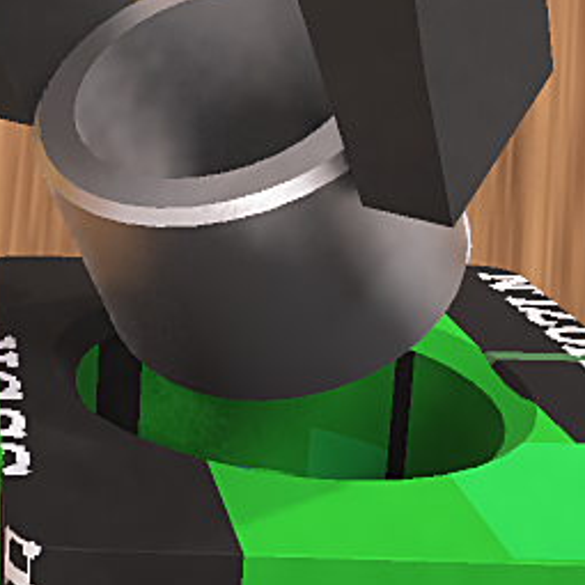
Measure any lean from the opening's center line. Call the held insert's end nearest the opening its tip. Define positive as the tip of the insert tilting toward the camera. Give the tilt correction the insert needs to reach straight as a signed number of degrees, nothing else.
30
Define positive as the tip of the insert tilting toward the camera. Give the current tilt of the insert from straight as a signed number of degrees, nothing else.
-30
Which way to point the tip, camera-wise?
Toward the camera.
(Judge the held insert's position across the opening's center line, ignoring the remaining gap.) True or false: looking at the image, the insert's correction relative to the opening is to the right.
True
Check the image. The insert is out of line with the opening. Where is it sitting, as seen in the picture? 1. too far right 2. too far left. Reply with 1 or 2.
2
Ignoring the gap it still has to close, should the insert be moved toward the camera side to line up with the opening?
Yes
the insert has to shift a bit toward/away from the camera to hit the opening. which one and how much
toward, 4.0 mm
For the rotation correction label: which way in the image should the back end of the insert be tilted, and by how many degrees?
Right, 16°
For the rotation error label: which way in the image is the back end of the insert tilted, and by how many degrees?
Left, 16°
